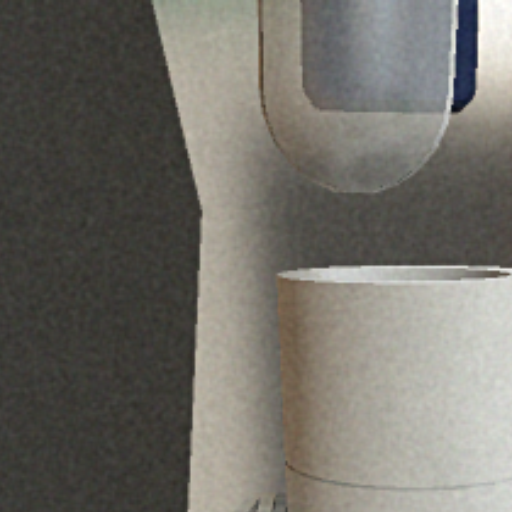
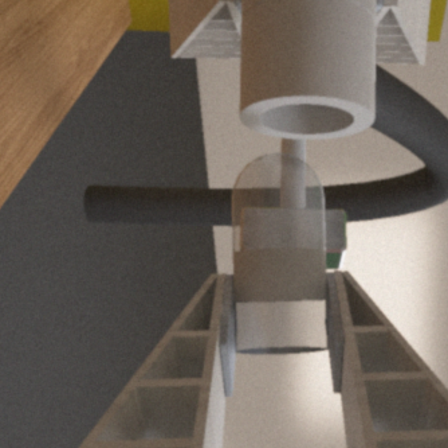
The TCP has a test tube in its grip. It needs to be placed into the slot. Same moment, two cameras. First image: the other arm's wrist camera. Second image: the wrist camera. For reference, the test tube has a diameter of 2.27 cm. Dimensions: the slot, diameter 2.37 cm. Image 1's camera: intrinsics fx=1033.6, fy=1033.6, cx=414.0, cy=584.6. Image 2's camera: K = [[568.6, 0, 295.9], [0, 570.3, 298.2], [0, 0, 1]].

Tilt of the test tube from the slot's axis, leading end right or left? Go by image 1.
left

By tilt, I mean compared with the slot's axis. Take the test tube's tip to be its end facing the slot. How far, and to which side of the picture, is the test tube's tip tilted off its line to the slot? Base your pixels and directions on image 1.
2° to the left

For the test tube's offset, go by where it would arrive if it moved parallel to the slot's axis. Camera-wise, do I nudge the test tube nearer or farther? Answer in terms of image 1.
nearer

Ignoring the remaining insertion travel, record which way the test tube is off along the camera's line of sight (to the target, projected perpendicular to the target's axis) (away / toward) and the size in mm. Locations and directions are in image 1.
Away, 2.0 mm

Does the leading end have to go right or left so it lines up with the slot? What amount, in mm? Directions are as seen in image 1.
right, 7.2 mm
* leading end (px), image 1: [354, 192]
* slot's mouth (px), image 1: [414, 273]
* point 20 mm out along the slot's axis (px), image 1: [414, 93]
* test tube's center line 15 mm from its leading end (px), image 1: [357, 54]
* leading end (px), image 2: [276, 155]
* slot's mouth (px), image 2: [306, 120]
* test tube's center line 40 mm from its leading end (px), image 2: [281, 318]
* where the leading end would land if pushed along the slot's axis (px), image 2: [277, 117]
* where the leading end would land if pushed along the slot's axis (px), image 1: [355, 272]
